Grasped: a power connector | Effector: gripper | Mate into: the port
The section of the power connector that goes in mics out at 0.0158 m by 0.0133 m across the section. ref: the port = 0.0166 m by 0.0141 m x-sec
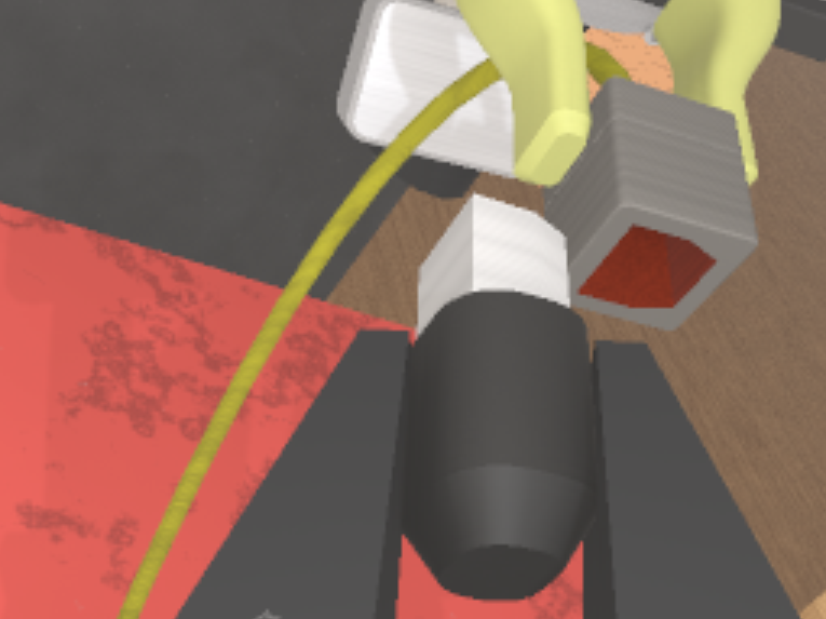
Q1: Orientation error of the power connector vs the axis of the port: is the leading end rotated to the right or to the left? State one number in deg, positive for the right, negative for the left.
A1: -1
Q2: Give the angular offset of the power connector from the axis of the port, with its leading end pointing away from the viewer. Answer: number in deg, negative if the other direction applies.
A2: +1
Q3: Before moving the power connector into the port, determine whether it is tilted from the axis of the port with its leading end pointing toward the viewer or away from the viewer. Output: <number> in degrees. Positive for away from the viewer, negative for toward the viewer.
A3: +1
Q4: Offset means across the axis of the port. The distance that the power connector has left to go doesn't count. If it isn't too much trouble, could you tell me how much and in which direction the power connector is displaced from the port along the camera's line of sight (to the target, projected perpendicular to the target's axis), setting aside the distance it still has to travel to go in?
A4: 18 mm toward the camera
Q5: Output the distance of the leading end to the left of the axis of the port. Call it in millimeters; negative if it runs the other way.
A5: +20
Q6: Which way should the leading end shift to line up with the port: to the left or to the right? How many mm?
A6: 20 mm right
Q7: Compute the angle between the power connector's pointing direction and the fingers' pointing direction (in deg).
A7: 3
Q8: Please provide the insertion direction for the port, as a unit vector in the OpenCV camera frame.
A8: [0.03, -0.75, 0.66]
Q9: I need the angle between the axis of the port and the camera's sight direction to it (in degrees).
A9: 54
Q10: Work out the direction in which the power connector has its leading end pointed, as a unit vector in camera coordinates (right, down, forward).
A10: [0.02, -0.74, 0.67]
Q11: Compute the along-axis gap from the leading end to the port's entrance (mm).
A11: 8
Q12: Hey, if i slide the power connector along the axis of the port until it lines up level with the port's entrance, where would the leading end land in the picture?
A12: (495, 194)
